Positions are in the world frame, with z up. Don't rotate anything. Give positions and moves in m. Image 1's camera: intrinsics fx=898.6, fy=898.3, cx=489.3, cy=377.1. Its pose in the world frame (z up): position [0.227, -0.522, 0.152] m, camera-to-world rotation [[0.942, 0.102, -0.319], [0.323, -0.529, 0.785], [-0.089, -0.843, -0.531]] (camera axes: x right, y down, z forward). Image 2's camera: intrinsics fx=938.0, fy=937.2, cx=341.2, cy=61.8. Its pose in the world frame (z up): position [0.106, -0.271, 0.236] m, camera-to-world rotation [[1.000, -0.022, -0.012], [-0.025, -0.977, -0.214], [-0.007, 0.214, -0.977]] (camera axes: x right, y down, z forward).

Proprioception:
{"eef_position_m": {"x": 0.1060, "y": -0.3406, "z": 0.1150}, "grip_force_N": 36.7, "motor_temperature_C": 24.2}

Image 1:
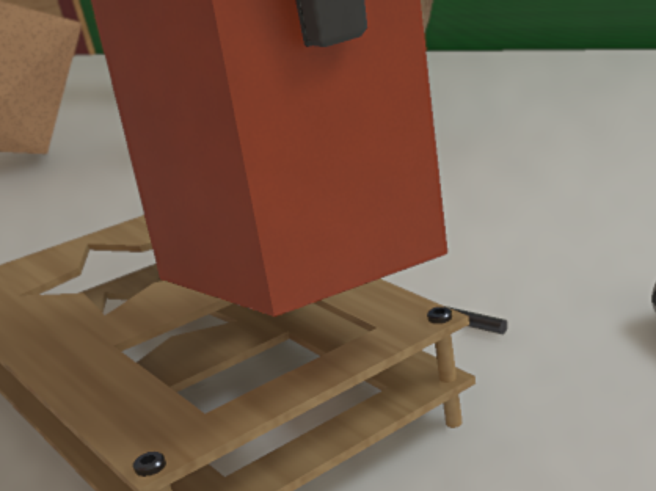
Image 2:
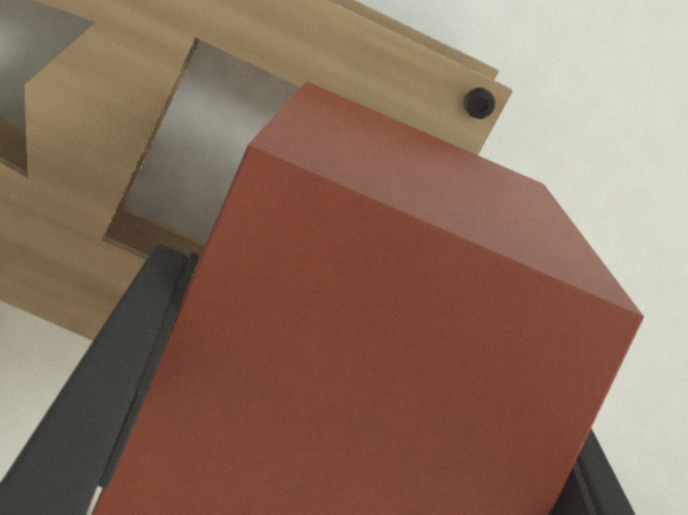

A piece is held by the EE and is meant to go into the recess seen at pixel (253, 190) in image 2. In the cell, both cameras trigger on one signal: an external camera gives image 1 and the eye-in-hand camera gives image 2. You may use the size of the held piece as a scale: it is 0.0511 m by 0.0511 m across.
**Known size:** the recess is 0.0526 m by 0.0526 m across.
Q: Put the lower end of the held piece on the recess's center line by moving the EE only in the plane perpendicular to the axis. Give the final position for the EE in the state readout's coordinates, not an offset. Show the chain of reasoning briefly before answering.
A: Now at {"x": 0.1060, "y": -0.3406, "z": 0.1150}
Move by {"x": -0.0264, "y": 0.0036, "z": 0.0000}
x: 0.1060 - 0.0264 = 0.0796
y: -0.3406 + 0.0036 = -0.3370
z: 0.1150 + 0.0000 = 0.1150
Answer: {"x": 0.0796, "y": -0.3370, "z": 0.1150}
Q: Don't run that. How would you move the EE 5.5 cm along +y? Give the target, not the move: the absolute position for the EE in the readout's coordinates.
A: {"x": 0.1060, "y": -0.2856, "z": 0.1150}
